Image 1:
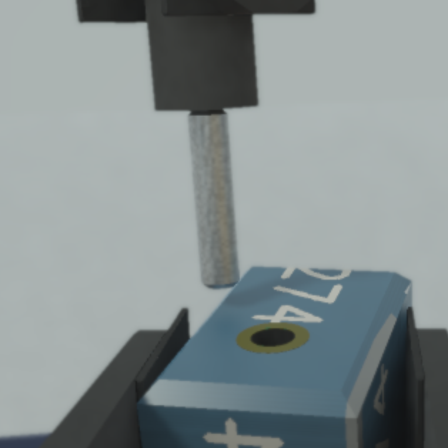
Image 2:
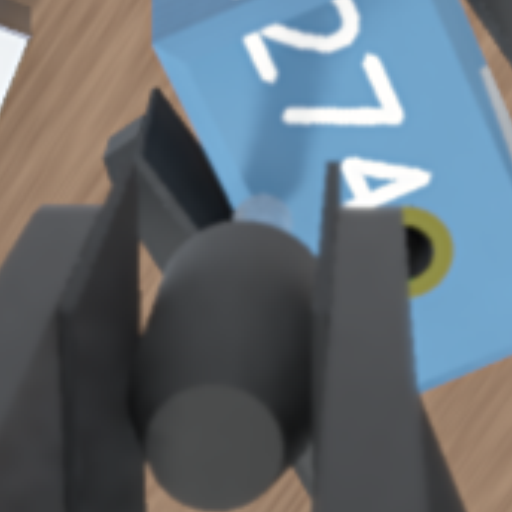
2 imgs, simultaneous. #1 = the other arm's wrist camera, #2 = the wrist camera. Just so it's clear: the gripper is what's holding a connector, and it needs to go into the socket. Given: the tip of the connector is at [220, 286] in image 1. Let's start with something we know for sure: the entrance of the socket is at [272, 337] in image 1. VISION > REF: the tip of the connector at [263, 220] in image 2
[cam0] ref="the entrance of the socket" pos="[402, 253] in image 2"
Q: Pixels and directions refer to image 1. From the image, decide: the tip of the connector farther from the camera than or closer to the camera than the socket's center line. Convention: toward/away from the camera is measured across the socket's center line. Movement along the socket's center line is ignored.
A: farther
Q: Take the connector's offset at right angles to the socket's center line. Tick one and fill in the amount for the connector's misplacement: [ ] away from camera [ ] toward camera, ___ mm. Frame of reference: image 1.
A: Away from camera, 9 mm
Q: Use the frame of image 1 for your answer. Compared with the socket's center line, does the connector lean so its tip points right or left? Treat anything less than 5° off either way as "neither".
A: neither
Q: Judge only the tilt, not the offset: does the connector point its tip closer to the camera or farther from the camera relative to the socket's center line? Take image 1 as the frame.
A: closer
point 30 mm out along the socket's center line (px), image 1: [249, 14]
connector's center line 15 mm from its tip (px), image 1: [209, 139]
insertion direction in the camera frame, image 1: [0.03, 0.92, 0.39]
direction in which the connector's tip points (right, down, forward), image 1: [0.04, 0.97, 0.23]
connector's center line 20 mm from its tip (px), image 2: [243, 314]
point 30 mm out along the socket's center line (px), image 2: [461, 471]
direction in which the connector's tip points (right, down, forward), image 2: [0.01, -0.25, 0.97]
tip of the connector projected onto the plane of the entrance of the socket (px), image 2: [261, 208]
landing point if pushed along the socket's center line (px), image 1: [222, 305]
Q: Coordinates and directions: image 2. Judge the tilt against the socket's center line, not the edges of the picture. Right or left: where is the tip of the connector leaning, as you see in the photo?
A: right
